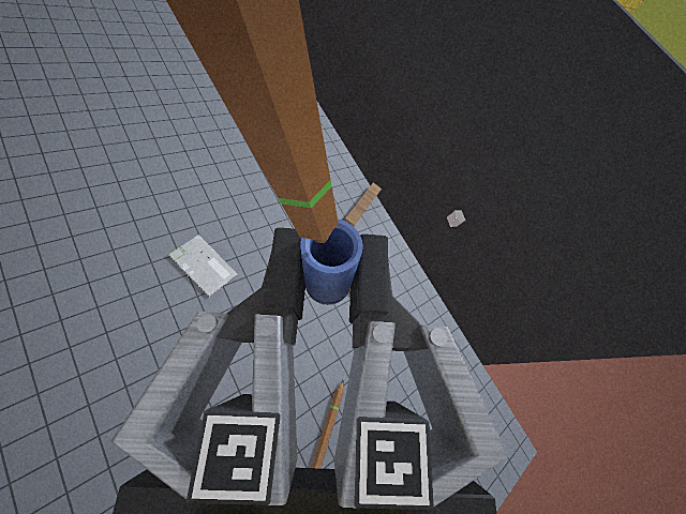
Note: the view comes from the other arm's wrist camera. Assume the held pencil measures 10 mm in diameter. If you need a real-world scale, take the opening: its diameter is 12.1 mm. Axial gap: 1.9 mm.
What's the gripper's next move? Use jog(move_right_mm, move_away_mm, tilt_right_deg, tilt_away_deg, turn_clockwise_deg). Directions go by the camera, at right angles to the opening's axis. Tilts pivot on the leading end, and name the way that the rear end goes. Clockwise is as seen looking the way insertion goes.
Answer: jog(2.2, 0.6, 8, 8, 0)
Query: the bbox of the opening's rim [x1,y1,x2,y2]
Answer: [309, 225, 354, 264]
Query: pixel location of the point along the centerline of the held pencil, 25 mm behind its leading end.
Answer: (305, 192)
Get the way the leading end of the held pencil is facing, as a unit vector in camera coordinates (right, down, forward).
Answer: [0.06, 0.30, 0.95]
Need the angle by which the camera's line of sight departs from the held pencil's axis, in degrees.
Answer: 22
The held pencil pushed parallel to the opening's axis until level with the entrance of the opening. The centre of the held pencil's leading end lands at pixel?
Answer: (323, 245)
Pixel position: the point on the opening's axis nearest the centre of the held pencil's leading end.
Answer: (332, 241)
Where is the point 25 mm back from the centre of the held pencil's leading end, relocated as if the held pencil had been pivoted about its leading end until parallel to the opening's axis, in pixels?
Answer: (326, 176)
